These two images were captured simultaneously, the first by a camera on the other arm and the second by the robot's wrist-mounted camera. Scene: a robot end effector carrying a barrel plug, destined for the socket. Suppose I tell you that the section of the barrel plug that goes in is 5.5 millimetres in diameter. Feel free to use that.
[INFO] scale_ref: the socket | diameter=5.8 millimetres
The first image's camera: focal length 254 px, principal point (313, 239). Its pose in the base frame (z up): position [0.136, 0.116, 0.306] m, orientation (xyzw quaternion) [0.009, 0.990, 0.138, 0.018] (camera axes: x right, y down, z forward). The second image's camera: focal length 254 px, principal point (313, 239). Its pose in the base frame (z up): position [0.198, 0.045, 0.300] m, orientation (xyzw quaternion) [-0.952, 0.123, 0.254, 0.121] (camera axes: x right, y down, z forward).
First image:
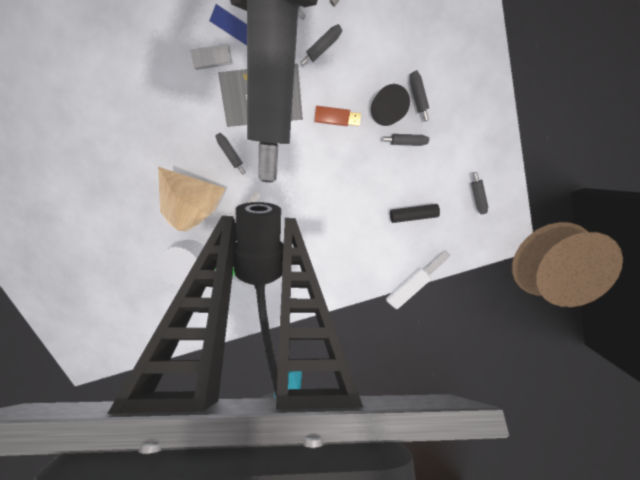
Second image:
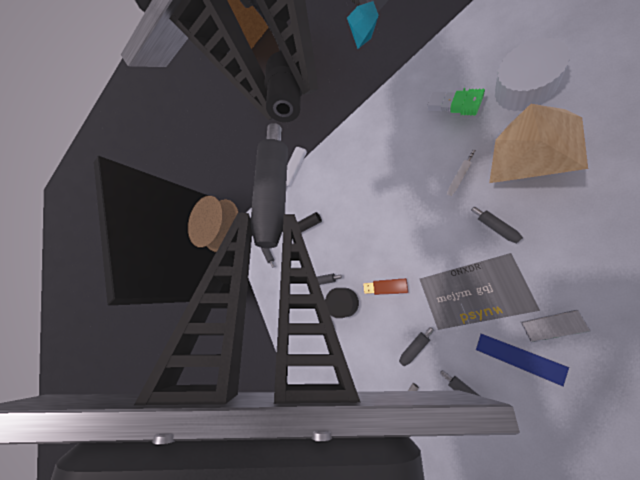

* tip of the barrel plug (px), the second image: (274, 126)

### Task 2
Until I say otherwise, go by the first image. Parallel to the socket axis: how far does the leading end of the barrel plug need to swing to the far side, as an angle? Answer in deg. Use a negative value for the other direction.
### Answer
1
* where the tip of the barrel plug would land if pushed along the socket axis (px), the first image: (267, 210)
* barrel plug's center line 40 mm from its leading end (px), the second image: (268, 218)
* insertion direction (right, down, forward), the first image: [-0.08, 0.90, 0.42]
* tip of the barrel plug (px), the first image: (267, 181)
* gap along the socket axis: 9.1 mm
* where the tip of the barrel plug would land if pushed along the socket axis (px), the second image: (275, 110)
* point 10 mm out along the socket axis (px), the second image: (282, 127)

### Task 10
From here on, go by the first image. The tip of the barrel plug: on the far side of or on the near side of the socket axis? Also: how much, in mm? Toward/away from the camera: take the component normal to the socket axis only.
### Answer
near side, 1.8 mm
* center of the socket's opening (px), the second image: (283, 108)
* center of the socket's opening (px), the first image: (258, 208)
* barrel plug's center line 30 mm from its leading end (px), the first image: (271, 59)
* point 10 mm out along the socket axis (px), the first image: (258, 176)
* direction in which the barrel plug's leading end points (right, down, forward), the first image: [-0.10, 0.91, 0.40]

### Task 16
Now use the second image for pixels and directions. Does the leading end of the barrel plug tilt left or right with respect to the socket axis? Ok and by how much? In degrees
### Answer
0°

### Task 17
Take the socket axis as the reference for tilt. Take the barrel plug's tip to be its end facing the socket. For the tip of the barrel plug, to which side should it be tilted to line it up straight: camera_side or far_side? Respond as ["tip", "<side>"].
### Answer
["tip", "far_side"]

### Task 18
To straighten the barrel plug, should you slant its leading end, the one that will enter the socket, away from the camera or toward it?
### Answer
away

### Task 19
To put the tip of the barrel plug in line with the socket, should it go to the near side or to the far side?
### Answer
near side

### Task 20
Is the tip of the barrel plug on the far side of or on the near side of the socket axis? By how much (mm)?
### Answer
far side, 1.1 mm
